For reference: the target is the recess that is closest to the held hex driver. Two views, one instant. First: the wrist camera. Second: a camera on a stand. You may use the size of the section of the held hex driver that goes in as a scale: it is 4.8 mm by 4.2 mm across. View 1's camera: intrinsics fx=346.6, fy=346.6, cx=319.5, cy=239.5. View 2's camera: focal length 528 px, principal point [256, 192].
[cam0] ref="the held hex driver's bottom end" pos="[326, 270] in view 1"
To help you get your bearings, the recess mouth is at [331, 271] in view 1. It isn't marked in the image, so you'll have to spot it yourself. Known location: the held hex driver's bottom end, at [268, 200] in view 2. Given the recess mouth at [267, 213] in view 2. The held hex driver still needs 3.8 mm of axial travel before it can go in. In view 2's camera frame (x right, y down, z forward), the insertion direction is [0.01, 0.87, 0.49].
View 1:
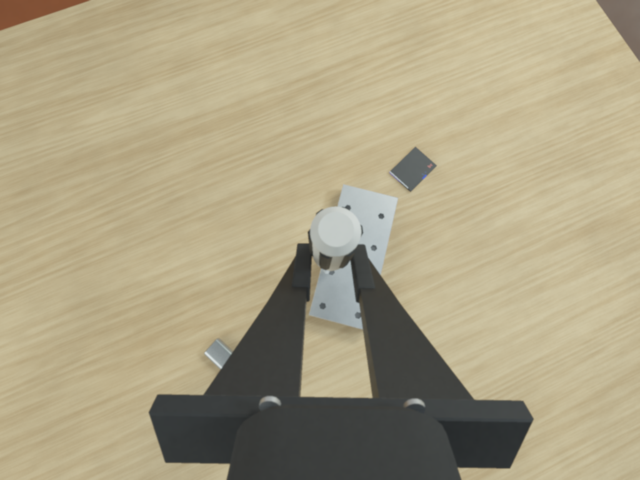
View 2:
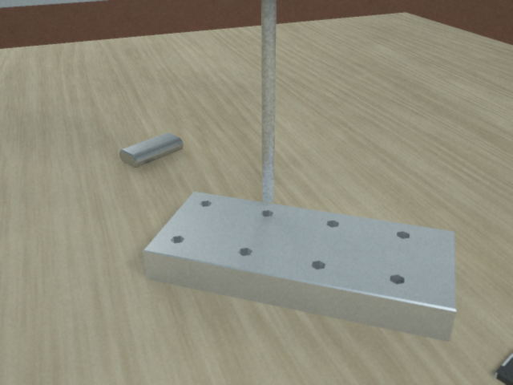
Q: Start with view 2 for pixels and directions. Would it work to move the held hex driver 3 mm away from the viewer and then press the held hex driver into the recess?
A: No. That move goes the wrong way. Twist the held hex driver 14° clockwise, as seen from its top. Move the held hex driver 3 mm toward the viewer. Then push it straight in.
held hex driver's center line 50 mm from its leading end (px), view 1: [329, 260]
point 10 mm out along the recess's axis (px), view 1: [332, 270]
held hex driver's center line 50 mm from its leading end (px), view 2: [268, 73]
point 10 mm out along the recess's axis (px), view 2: [267, 190]
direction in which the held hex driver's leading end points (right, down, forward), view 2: [0.01, 0.87, 0.49]
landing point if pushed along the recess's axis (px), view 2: [268, 208]
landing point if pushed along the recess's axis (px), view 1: [326, 271]
